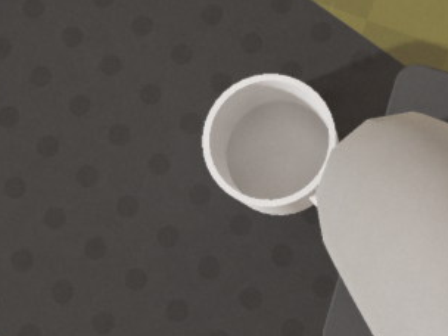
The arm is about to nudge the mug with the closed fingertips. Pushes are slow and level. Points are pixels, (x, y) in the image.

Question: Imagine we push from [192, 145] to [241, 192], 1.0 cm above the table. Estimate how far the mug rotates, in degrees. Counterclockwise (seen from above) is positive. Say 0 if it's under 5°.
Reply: 22
